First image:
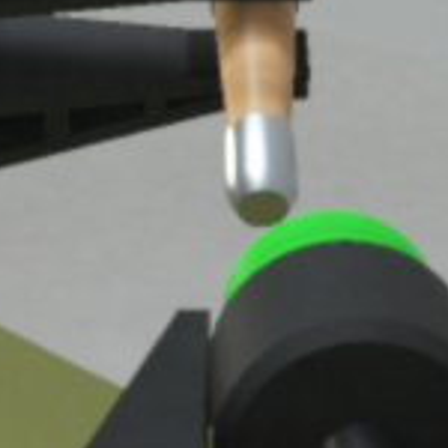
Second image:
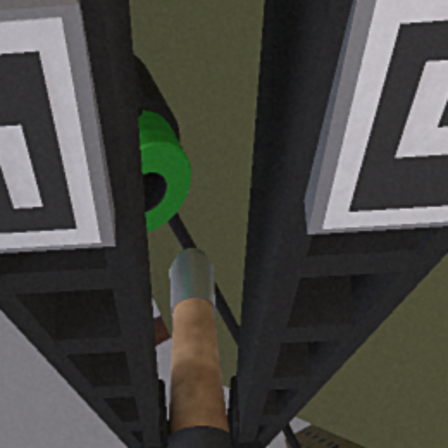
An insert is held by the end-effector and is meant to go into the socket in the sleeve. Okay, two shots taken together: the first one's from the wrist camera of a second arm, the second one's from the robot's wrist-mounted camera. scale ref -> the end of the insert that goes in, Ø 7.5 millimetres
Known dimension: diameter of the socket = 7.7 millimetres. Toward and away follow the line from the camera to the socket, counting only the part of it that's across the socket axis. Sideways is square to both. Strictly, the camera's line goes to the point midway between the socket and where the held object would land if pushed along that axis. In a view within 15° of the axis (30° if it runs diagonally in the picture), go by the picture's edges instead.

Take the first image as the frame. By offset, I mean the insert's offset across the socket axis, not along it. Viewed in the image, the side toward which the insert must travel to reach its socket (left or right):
Right
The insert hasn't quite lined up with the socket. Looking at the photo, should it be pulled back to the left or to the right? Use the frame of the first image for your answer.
It should be pulled back to the right.
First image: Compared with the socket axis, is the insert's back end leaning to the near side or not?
Yes
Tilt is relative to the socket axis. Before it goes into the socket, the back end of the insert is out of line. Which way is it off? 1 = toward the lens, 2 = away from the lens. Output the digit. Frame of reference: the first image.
1
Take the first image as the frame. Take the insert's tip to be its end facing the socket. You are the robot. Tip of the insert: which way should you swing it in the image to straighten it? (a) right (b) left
a
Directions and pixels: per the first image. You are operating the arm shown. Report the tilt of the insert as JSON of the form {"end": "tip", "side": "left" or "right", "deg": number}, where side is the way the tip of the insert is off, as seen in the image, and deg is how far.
{"end": "tip", "side": "left", "deg": 5}
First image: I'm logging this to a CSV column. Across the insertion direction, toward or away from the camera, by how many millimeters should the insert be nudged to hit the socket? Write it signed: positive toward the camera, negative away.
-0.9
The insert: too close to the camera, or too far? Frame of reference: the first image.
Too close
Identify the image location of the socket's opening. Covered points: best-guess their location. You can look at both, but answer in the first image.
(329, 308)
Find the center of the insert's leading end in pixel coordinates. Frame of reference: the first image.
(262, 208)
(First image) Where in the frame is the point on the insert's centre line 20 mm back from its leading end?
(257, 81)
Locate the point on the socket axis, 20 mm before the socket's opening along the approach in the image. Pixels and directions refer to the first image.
(309, 215)
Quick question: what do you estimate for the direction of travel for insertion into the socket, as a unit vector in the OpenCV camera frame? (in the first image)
[0.04, 0.23, -0.97]
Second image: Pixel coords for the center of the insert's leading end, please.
(191, 259)
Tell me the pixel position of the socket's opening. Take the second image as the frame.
(146, 193)
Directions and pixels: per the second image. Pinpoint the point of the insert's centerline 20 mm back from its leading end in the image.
(195, 361)
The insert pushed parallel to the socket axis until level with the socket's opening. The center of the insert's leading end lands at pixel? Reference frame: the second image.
(144, 171)
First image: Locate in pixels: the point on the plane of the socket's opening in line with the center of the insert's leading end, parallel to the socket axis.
(276, 307)
